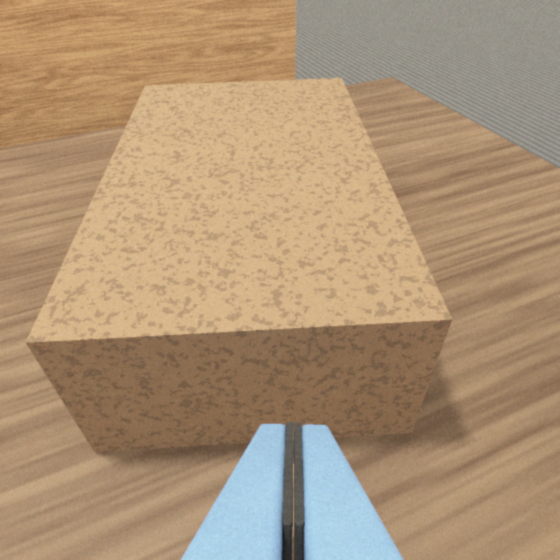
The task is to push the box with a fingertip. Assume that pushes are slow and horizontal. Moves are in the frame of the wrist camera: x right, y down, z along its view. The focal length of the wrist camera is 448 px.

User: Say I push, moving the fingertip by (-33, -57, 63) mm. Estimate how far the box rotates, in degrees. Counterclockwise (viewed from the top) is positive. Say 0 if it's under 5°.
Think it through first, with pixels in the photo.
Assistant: The push goes from (293, 436) to (207, 237).
In the photo, it goes mostly up.
The center of mass is at (248, 219). Projected to the push's height, it's at (244, 170).
The push's line passes left of the center of mass.
Pushing up, left of the center of mass, turns it clockwise.
Answer: -8
